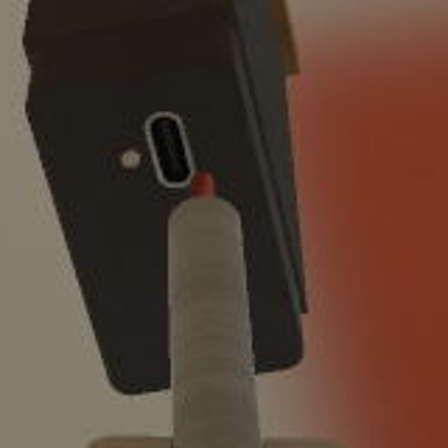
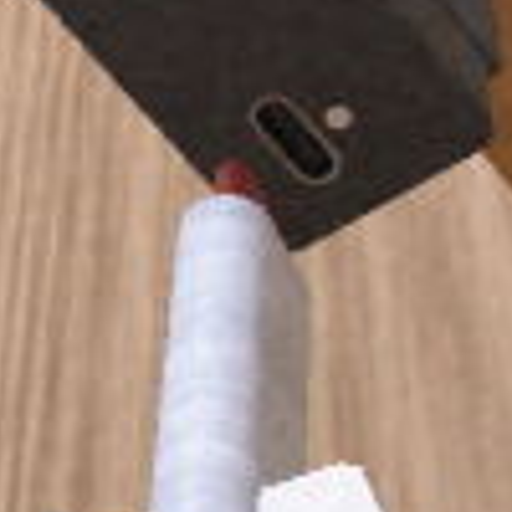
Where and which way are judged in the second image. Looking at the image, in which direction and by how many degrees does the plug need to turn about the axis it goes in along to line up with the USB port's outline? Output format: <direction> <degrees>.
counterclockwise 12
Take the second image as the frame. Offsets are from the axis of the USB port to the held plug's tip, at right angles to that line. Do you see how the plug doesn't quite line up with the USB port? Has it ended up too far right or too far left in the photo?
It's ended up too far left.
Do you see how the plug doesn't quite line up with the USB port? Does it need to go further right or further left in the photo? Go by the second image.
It needs to go further right.
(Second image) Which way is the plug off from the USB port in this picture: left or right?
left
